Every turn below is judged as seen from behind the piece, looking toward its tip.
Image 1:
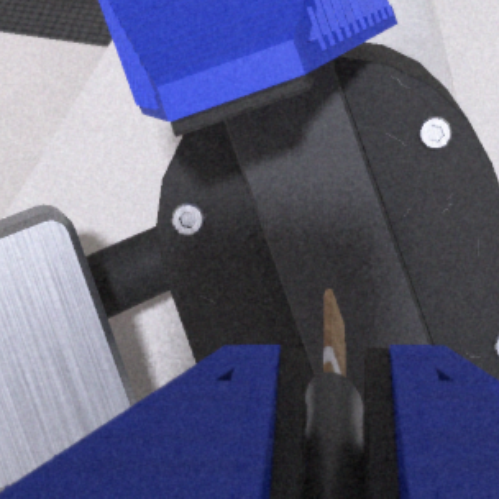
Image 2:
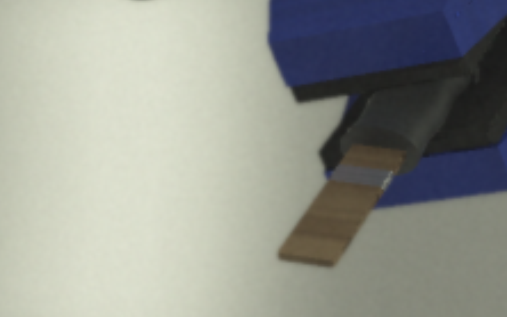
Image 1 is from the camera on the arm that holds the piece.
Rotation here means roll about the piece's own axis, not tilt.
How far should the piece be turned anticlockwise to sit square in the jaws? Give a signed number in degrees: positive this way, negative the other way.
-17
